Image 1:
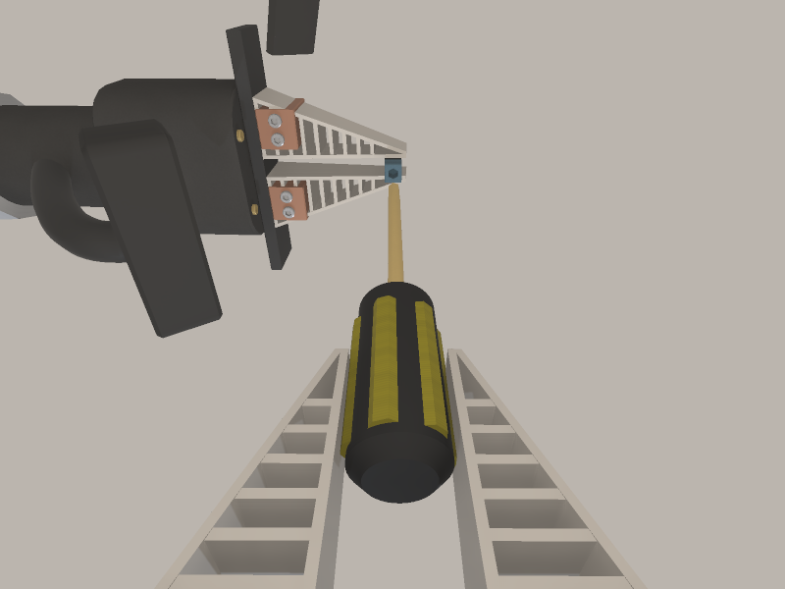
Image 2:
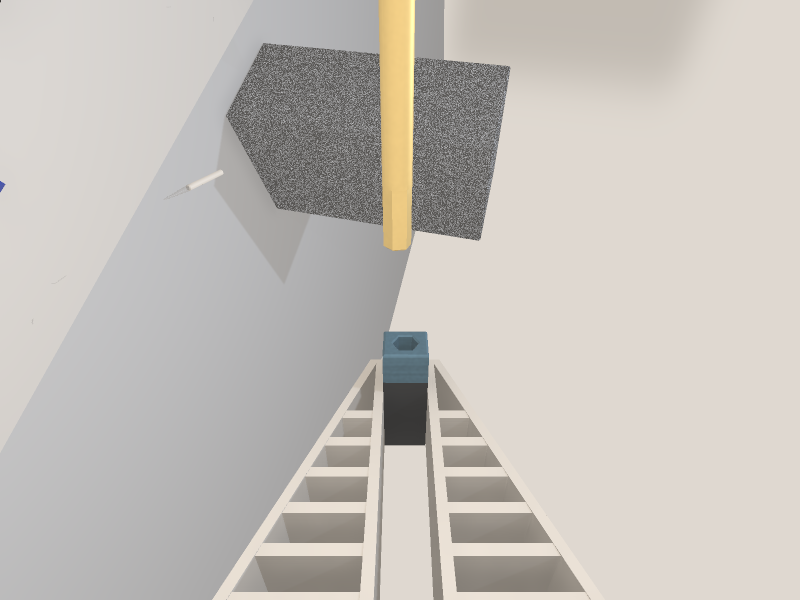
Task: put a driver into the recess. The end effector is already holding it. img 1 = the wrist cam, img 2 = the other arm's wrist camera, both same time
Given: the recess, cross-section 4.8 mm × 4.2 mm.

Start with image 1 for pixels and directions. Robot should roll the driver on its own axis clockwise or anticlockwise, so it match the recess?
clockwise

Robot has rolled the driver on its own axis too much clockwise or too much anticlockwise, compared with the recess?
anticlockwise

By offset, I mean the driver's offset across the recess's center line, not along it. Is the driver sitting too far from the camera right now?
No

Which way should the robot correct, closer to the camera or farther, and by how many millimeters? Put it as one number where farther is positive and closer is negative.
+1 mm
